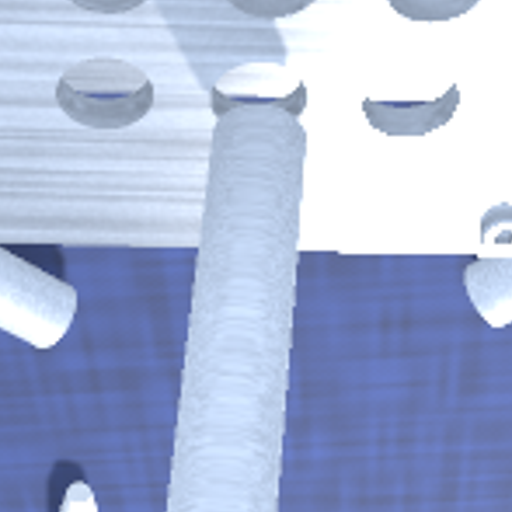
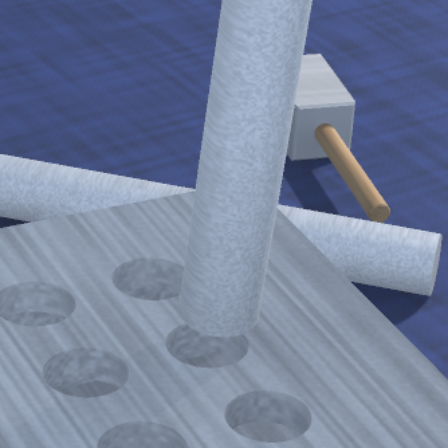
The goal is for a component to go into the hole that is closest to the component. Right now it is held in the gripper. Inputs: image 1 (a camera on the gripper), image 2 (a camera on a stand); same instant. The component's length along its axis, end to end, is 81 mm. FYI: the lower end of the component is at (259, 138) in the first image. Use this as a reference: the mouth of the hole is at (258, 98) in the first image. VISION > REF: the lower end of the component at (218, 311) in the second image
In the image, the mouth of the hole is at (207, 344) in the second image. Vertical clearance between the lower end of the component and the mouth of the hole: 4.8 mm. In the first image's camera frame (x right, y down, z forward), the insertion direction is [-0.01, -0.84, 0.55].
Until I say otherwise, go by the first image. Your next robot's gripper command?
Tilt the component's rear end 6° to the right, pivoting on its tip. Shift the component 1.4 mm toward the viewer. Then slide it straight in.
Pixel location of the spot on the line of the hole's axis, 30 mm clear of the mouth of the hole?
(268, 301)
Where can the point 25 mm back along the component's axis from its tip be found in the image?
(242, 308)
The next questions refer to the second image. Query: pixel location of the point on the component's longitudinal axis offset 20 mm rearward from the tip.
(237, 190)
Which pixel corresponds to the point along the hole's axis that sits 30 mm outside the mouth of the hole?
(221, 149)
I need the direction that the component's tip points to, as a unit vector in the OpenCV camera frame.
[-0.16, 0.84, 0.52]
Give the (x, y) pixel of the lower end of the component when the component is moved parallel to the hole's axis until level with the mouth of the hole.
(216, 341)
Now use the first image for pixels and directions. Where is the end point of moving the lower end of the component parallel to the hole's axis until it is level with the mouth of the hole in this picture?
(258, 107)
